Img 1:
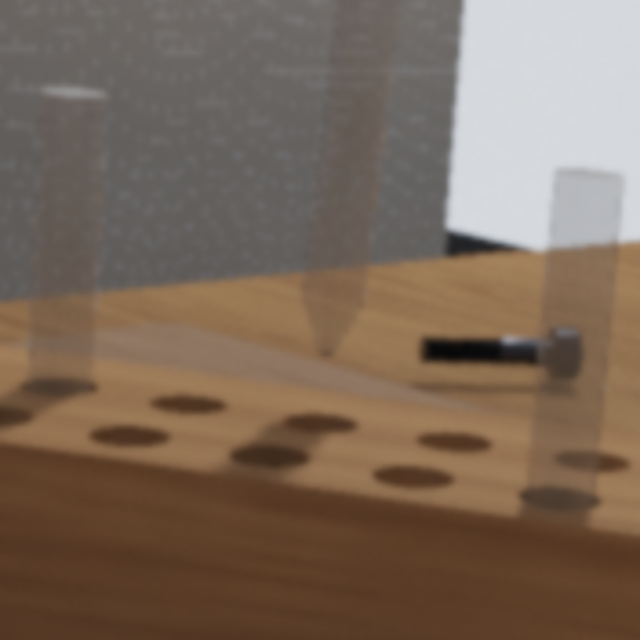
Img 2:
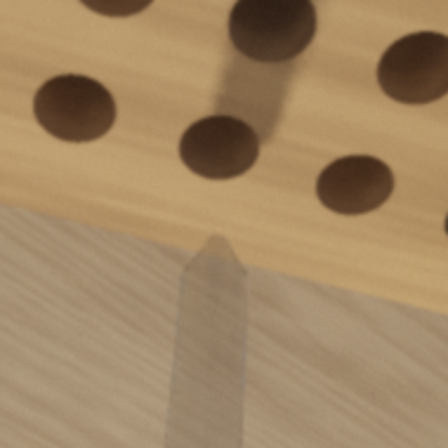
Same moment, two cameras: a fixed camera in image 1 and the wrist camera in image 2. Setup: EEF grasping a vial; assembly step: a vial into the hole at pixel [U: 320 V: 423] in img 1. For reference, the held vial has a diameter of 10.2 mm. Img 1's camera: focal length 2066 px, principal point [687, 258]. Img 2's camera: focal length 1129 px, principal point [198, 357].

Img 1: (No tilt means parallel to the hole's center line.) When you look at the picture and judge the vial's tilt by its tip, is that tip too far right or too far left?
The tip is too far left.
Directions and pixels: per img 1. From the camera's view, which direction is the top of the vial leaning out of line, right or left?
Right
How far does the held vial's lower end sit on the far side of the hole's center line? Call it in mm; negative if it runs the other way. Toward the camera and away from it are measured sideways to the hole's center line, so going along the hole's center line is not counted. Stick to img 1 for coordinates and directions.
10.6
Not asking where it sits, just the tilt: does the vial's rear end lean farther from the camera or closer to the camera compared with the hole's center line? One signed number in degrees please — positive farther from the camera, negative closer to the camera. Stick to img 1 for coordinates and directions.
0
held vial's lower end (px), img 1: [326, 354]
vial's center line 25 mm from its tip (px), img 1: [344, 207]
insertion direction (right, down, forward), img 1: [-0.10, 0.98, 0.16]
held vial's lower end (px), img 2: [217, 239]
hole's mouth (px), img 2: [219, 148]
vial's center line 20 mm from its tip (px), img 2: [211, 334]
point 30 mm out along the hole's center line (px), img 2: [220, 286]
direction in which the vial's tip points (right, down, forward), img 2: [0.06, -0.75, 0.66]
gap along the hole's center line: 9.1 mm
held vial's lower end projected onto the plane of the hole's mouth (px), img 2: [217, 201]
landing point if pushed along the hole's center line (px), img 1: [322, 407]
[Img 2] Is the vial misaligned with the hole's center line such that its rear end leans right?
no
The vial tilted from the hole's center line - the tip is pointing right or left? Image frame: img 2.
right
